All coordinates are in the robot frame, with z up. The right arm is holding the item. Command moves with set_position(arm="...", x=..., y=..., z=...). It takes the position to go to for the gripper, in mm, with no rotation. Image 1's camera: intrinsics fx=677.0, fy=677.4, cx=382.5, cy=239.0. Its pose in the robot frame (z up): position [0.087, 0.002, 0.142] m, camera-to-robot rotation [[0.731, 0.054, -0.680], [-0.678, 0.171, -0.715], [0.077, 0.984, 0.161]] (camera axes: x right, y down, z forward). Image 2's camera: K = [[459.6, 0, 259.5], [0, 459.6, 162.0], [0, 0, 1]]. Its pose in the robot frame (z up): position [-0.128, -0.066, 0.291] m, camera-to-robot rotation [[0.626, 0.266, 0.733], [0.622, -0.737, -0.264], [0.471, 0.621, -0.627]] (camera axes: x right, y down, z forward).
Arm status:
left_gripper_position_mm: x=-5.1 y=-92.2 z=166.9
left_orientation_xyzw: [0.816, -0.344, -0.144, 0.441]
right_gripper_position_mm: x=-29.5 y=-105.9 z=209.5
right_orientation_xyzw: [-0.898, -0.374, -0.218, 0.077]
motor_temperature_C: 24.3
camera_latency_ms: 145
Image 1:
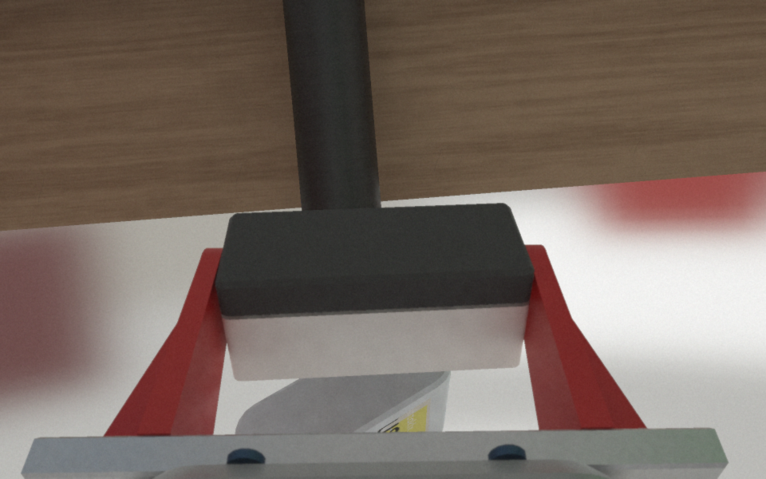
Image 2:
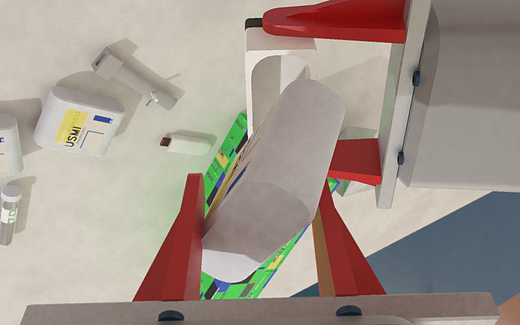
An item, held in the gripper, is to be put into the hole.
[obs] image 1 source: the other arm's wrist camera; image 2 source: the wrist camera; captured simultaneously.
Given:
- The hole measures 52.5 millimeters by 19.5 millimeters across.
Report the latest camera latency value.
145 ms
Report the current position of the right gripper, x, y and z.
x=-29.5 y=-105.9 z=209.5
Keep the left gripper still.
set_position(arm="left", x=-5.1, y=-92.2, z=166.9)
